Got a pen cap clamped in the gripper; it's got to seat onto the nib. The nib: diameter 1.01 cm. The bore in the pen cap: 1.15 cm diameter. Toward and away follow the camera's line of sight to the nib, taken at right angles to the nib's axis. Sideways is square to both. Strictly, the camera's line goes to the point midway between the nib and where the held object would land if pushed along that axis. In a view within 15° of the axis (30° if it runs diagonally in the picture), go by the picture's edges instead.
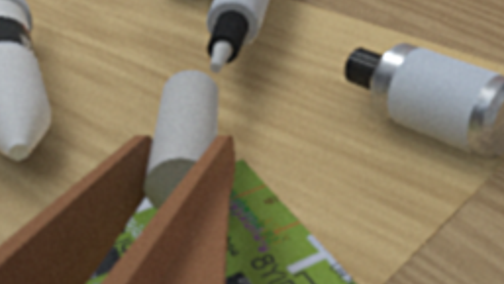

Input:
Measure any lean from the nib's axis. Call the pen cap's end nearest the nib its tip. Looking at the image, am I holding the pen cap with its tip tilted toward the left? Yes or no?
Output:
Yes

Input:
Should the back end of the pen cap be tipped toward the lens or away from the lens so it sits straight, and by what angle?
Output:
Away from the lens, 6°

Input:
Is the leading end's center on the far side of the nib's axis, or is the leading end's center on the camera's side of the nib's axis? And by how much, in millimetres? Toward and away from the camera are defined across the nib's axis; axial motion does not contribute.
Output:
Far side, 2.6 mm

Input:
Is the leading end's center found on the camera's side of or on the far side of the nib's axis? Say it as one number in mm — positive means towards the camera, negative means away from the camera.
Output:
-2.6

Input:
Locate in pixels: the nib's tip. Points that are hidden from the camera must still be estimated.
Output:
(215,68)

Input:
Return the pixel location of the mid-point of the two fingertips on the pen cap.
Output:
(189,155)

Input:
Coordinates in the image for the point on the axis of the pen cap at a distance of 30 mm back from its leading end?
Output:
(183,157)

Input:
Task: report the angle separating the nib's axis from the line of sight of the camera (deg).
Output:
31 deg

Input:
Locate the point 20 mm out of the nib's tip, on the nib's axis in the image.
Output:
(200,106)

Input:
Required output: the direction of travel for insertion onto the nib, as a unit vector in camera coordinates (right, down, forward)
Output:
[0.00, -0.42, 0.91]

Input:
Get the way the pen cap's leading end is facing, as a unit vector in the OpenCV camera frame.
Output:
[-0.16, -0.37, 0.91]

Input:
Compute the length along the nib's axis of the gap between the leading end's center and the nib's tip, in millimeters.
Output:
12.4 mm

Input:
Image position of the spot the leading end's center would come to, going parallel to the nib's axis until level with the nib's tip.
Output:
(200,71)

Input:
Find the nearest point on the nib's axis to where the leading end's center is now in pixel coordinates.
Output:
(206,91)

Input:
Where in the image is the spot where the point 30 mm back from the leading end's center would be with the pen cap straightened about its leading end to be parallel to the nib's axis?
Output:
(161,163)
